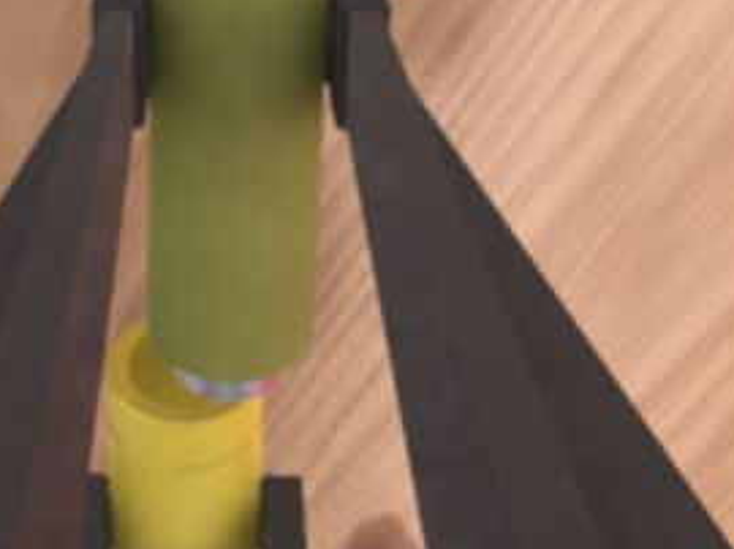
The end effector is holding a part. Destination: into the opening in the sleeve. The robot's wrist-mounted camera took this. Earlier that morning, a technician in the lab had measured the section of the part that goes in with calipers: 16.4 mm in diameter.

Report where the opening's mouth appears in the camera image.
[184, 362]

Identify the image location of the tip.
[229, 361]

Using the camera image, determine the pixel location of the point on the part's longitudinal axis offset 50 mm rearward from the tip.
[239, 21]

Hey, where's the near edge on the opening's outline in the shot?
[183, 407]

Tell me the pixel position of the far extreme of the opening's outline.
[185, 321]

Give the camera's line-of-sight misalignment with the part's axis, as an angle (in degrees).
52°

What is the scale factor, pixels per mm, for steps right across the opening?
6.8

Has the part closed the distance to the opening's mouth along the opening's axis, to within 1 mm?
no

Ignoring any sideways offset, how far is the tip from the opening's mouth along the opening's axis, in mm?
7.3 mm

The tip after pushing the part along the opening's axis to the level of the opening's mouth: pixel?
[228, 404]

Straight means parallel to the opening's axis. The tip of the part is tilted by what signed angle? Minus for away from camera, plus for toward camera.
+4°

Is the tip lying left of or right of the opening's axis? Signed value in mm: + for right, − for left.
+6.3

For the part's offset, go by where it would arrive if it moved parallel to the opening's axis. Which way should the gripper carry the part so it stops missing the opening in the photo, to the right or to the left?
It should carry it to the left.

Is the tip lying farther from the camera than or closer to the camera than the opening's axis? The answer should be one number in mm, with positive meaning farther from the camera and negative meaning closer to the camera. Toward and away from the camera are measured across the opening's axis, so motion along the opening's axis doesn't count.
-7.8

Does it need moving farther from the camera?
Yes.
